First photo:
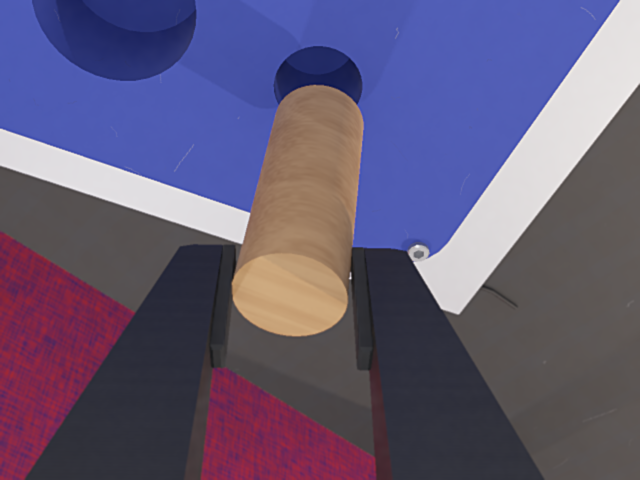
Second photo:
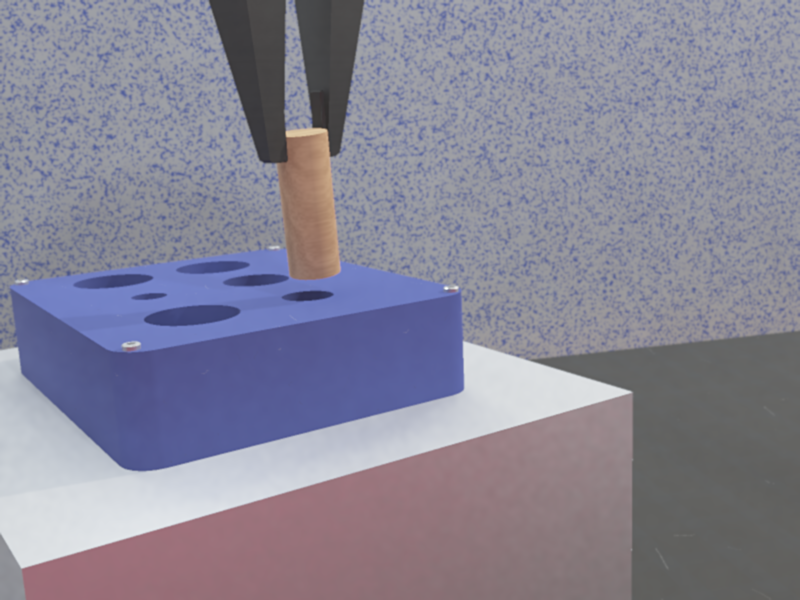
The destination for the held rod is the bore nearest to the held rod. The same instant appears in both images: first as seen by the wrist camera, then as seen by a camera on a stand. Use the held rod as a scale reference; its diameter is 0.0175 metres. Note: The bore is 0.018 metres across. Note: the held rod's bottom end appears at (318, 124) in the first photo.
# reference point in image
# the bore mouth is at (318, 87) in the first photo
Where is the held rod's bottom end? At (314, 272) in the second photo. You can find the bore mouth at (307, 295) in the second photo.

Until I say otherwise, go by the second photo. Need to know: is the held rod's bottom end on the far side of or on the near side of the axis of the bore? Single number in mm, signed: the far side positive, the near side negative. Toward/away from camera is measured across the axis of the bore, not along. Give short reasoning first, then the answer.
The second photo: tip at (314, 272), bore at (307, 295)
The first photo: tip at (318, 124), bore at (318, 87)
Let g be the gap along the axis, d the offset away from the second photo's camera, and s the offset to the right in the second photo
s ≈ 2.9 mm
In the second photo it looks 7.7 mm out along the axis: 0.98 g + 0.2 d = 7.7
In the first photo it looks 0.0 mm across the axis (right is positive): 0.8 d + 0.61 s = 0.0
Solving: g = 8.3 mm, d = -2.2 mm
So: -2.2
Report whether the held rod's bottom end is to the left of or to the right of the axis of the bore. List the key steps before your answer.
Tip at (314, 272), bore at (307, 295)
Gap along the axis ≈ 8.3 mm
Pushed straight in, it lands at (316, 296)
Its miss has a component of 8.6 px right
Scale that way ≈ 2.92 px/mm
Offset = 8.6 / 2.92 = 2.9 mm
So: Right
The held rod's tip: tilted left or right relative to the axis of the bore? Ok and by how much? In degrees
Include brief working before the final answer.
Tip at (314, 272)
30 mm back along its center line: (305, 185)
If it were straight, that would be at (309, 184)
The difference has a component of 3.5 px left
At about 3.02 px/mm, that's 3.5 / 3.02 = 1.2 mm
Its tail end leans asin(1.2 / 30) = 2° that way, so its tip points right
So: 2° right
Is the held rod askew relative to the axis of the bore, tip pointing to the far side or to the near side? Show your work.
If it were straight, the held rod would be seen about 80° from end-on
It's seen about 74° from end-on
Its tail end leans 80 - 74 = 6° to the near side, so its tip points to the far side
So: Far side
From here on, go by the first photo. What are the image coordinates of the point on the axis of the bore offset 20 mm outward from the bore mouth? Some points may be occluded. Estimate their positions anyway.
(319, 140)
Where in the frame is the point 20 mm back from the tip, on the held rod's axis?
(308, 185)
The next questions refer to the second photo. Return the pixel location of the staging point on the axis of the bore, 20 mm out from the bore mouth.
(304, 238)
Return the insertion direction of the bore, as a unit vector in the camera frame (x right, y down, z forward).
[0.05, 0.98, 0.20]
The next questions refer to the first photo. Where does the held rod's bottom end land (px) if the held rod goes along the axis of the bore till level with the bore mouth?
(318, 103)
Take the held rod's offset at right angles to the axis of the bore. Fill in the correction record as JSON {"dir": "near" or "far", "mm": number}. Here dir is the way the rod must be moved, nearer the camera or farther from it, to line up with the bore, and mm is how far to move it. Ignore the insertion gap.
{"dir": "near", "mm": 3.7}
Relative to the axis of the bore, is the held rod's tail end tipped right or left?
Left
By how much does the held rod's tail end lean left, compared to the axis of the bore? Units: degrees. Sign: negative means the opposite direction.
6
